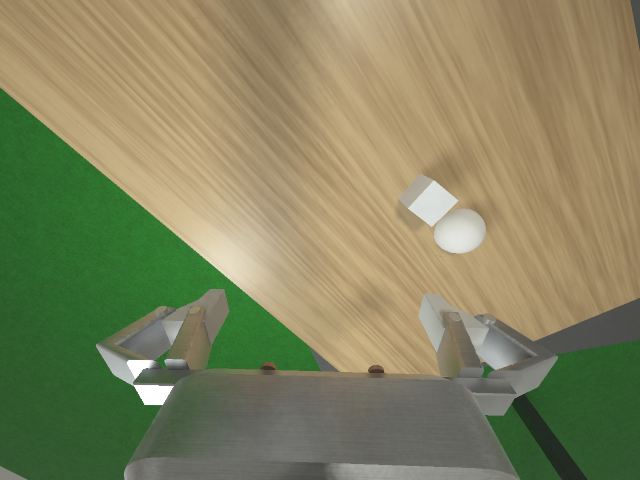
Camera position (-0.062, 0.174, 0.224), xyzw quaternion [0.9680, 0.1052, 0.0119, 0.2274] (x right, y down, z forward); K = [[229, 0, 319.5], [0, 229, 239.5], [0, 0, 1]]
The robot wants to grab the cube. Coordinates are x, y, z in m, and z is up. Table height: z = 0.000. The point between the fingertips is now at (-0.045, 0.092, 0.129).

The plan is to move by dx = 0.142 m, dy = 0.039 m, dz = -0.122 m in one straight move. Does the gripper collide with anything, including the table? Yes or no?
Yes

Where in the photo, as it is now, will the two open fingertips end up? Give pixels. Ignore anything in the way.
(422, 212) and (528, 214)

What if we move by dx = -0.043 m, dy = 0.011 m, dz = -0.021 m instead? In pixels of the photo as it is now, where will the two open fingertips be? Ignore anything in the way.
(166, 248) and (343, 251)

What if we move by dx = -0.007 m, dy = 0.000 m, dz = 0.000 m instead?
(214, 298) and (409, 303)

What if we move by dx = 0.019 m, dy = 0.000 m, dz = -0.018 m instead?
(269, 286) and (439, 290)

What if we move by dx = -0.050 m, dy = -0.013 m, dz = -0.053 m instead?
(187, 254) and (324, 257)

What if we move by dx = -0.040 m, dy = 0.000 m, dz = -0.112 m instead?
(230, 213) and (338, 215)

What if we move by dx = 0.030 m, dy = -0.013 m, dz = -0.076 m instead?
(295, 258) and (414, 260)

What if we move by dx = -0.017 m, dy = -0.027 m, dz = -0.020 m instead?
(212, 306) and (368, 309)
